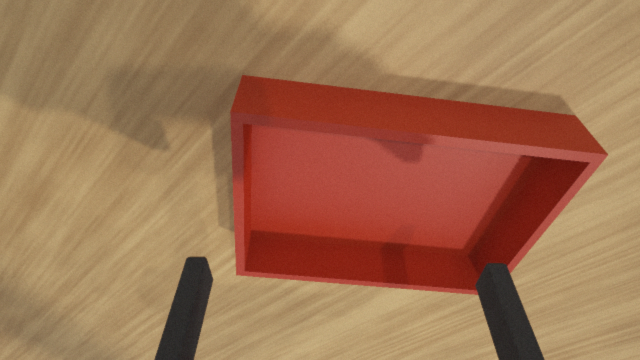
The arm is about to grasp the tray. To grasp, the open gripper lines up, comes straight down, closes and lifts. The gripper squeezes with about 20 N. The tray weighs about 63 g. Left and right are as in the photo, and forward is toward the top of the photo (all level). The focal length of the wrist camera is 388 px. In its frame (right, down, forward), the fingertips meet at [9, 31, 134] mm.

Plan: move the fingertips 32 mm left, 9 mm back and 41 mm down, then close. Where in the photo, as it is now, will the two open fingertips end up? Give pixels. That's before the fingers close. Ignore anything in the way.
[163, 200] and [374, 204]

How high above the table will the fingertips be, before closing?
9 mm

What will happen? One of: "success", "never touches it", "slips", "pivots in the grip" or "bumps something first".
success

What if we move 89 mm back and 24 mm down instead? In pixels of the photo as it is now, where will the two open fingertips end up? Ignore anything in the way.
[251, 324] and [421, 327]

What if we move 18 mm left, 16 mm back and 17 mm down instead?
[184, 254] and [413, 259]

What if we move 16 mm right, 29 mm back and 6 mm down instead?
[266, 296] and [493, 301]

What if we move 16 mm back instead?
[219, 291] and [467, 296]

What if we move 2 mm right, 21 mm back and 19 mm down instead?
[234, 258] and [456, 262]
